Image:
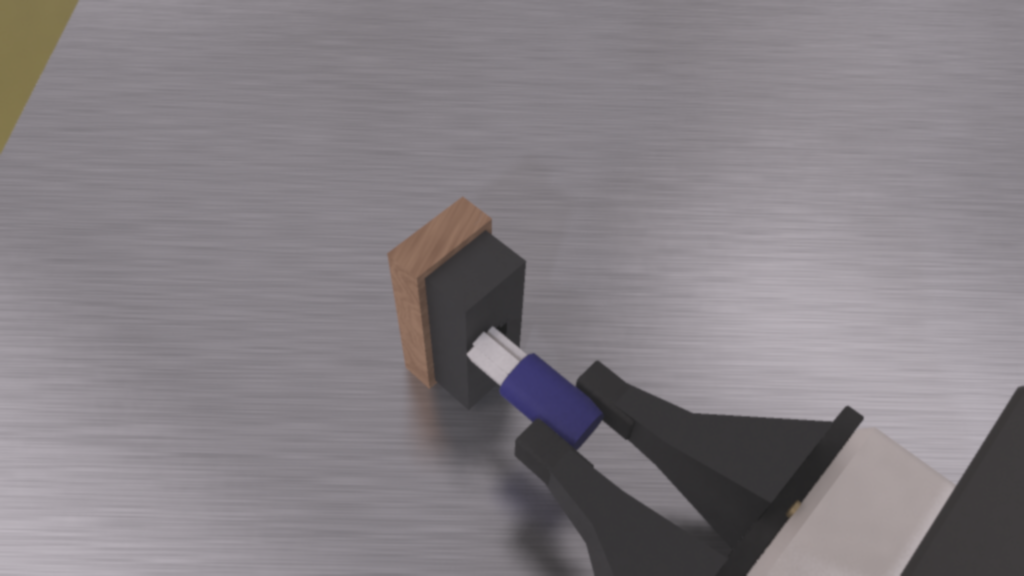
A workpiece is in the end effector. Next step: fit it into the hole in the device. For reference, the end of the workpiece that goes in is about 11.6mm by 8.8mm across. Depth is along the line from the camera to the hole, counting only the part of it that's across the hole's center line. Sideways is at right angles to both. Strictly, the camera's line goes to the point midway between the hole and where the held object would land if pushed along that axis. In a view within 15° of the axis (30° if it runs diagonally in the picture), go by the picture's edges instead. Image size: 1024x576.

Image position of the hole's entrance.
(493, 338)

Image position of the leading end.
(481, 343)

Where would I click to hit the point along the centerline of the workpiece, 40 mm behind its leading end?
(580, 426)

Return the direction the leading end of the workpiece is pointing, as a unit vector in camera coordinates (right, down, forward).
[-0.73, -0.58, 0.37]

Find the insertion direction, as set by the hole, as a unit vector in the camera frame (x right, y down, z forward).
[-0.73, -0.58, 0.37]

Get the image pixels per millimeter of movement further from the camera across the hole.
1.1

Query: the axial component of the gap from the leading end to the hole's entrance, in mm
0.8 mm

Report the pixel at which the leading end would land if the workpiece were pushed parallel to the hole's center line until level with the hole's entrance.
(479, 341)

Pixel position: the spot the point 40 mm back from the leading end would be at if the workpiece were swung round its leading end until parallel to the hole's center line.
(580, 426)

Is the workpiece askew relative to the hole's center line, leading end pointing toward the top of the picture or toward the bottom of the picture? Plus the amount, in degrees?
0.0 deg

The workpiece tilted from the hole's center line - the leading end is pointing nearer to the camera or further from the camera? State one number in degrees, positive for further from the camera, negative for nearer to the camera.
0.0

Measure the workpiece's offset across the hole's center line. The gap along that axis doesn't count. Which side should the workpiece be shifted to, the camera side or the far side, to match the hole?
The far side, 7.8 mm.

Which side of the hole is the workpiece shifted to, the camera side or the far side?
The camera side, 7.8 mm.

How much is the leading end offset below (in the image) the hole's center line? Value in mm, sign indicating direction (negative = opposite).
3.5

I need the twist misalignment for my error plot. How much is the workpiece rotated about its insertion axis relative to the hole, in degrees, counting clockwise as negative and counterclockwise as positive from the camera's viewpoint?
16.9°
